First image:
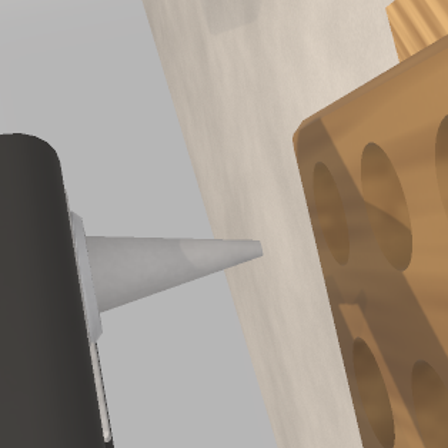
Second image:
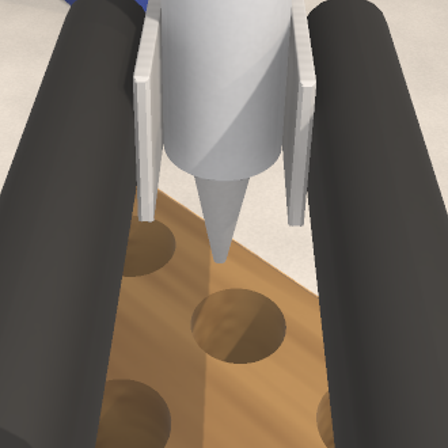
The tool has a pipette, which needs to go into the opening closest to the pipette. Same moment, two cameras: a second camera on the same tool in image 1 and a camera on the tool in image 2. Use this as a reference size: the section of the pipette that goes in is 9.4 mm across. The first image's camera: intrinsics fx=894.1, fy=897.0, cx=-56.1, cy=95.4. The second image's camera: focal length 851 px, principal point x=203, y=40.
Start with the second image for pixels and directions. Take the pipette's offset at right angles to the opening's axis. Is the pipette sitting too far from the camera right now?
No
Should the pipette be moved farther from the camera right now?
Yes
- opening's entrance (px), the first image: x=384, y=206
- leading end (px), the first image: x=260, y=248
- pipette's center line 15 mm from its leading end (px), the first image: x=134, y=267
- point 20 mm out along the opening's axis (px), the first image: x=209, y=234
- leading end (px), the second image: x=219, y=259
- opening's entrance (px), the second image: x=238, y=324
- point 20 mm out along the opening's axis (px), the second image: x=242, y=227
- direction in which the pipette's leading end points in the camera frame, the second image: [-0.01, 0.87, 0.50]
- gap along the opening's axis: 14.3 mm
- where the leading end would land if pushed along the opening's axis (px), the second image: x=218, y=326
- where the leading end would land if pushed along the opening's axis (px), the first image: x=385, y=228
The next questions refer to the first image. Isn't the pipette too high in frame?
No
